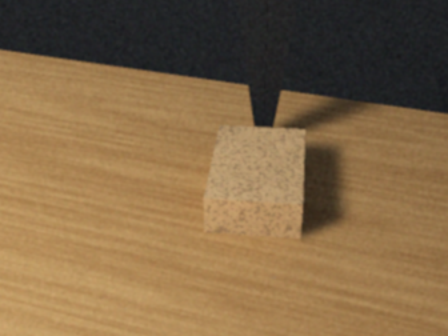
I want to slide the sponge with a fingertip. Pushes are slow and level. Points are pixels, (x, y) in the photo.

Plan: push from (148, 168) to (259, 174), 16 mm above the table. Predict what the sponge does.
It slides along with almost no turn.
